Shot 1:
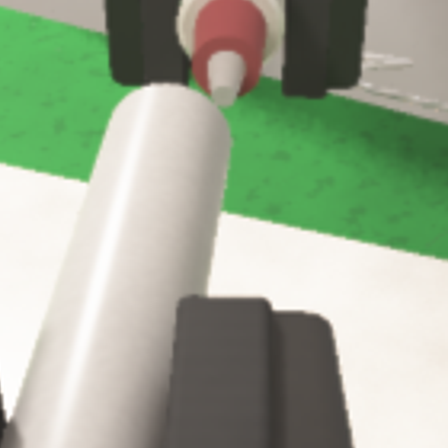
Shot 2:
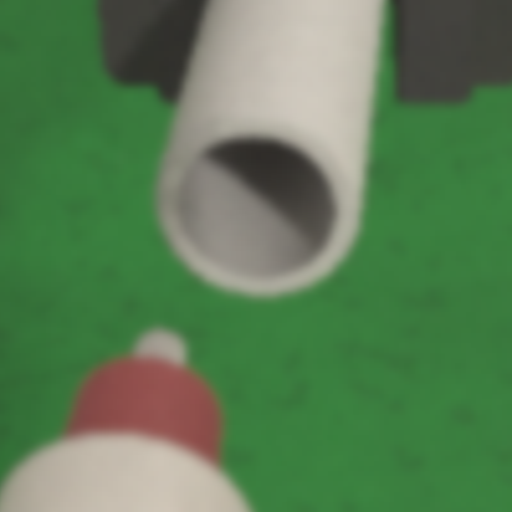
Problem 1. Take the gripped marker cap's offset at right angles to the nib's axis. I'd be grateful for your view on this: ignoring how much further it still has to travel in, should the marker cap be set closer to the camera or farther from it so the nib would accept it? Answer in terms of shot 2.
farther
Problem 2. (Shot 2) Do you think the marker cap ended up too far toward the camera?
Yes
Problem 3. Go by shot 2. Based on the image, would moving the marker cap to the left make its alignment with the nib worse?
No
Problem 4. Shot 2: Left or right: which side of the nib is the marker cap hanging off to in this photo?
right
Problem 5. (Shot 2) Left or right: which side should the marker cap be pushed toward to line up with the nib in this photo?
left
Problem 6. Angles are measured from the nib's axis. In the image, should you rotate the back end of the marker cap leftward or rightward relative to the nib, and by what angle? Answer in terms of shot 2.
Leftward, 2°
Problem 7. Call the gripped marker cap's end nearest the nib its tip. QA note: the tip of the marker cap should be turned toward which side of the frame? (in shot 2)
Right
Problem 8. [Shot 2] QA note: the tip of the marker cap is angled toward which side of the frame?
Left
